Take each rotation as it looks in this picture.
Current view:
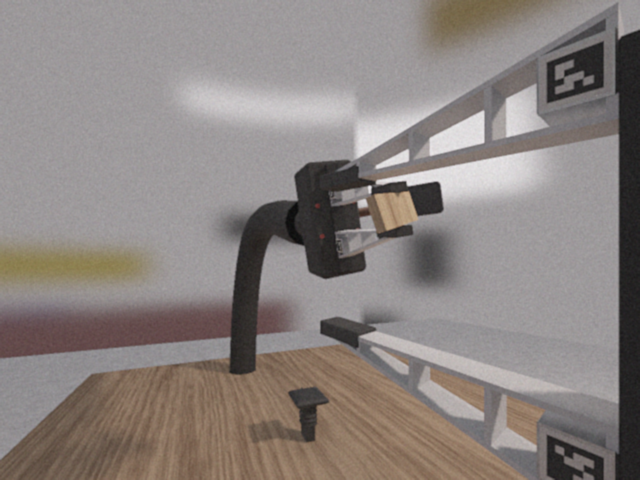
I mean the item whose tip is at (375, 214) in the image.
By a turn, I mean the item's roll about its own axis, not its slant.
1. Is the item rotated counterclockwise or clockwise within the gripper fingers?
counterclockwise

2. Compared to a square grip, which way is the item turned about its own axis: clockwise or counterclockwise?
counterclockwise
